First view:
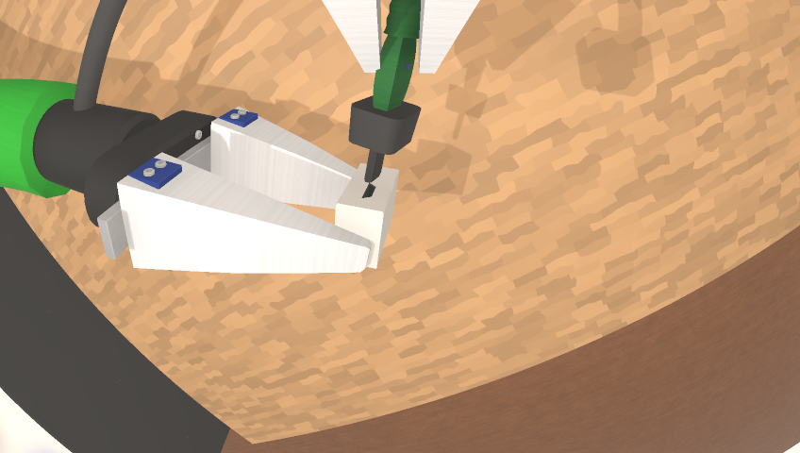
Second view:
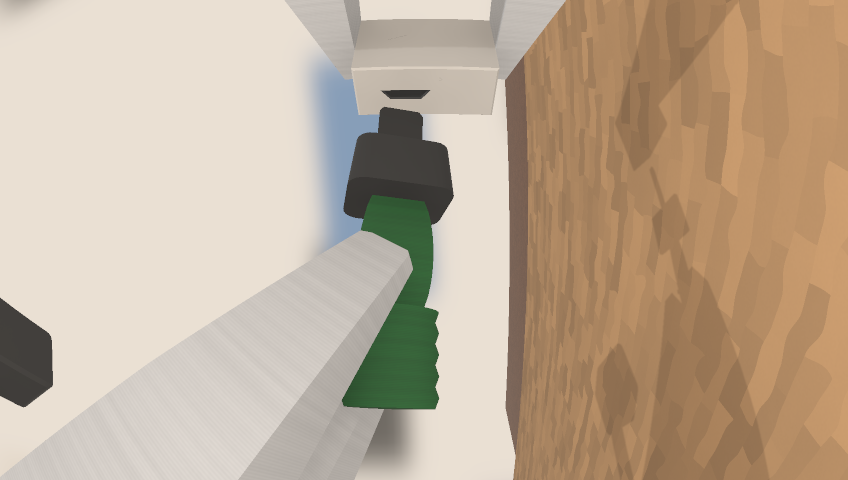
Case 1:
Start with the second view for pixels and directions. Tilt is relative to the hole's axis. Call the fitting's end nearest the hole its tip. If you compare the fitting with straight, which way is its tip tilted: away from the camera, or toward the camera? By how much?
Toward the camera, 4 degrees
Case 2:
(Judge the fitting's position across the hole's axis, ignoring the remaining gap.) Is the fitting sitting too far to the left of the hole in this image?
Yes
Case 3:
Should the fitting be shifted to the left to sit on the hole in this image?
No
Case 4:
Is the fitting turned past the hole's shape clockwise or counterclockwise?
clockwise
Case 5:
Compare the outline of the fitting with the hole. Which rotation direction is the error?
Clockwise
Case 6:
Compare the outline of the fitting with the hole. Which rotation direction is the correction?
Counterclockwise
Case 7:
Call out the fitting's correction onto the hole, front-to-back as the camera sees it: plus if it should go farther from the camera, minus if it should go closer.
-1.1 mm
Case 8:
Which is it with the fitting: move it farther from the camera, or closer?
Move it closer to the camera, 1.1 mm.
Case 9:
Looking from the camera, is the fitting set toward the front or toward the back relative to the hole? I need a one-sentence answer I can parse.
It is set toward the back.
